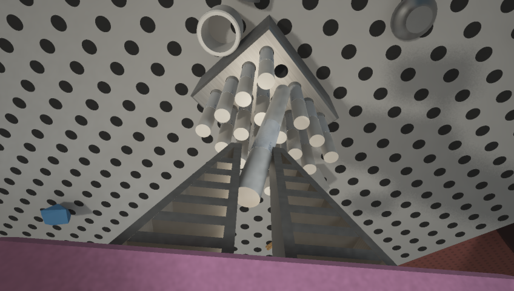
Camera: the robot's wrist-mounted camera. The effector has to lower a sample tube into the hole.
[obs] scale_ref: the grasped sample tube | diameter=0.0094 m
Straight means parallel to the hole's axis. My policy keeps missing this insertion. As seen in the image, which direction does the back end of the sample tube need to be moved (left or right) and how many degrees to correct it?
Right, 10 degrees
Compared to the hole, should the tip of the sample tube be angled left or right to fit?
Left.
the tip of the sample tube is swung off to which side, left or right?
right
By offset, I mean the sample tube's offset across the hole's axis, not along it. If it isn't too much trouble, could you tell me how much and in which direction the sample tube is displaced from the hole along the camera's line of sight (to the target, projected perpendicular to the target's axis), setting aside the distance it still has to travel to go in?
1.3 mm away from the camera
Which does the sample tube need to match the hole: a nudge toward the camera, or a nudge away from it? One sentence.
It needs a nudge toward the camera.
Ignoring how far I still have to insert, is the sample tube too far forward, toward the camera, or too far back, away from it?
It's too far back.
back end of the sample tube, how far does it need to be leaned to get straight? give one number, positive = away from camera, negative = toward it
+3°
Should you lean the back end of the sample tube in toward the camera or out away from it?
away
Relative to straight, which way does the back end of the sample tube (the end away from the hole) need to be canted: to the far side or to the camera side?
Far side
